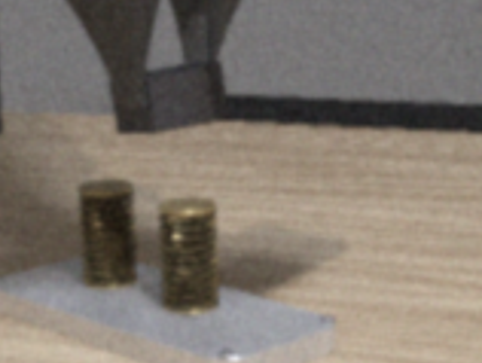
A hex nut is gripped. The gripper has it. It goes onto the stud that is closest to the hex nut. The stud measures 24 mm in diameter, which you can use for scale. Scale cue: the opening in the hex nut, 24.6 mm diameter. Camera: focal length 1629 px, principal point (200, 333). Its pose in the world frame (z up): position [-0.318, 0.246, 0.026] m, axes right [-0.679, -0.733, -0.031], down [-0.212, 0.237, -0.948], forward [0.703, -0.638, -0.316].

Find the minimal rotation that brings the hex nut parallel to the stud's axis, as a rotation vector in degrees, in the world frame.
[2, -8, 0]
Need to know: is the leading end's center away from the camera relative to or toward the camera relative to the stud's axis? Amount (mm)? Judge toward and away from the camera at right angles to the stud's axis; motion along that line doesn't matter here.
Unclear from this view: somewhere between 1 mm toward and 19 mm away. I'd look again from closer, or from another side.
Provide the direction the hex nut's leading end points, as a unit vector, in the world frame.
[-0.14, -0.04, -0.99]
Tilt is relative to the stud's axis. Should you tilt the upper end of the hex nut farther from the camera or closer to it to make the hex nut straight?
closer
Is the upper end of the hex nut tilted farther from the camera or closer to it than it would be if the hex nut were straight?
farther
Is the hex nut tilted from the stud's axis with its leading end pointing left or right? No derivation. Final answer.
right
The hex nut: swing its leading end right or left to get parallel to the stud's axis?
left
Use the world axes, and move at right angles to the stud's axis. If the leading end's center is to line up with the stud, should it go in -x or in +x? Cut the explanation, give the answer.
-x
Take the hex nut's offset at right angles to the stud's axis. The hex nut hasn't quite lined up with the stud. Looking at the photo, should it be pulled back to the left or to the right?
It should be pulled back to the right.
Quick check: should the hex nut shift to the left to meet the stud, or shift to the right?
It should shift to the right.
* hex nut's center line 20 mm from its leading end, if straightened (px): (172, 71)
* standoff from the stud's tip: 30 mm
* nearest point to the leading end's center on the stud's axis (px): (184, 126)
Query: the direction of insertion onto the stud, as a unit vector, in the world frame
[0.00, 0.00, -1.00]
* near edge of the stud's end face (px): (187, 210)
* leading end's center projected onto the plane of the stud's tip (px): (176, 201)
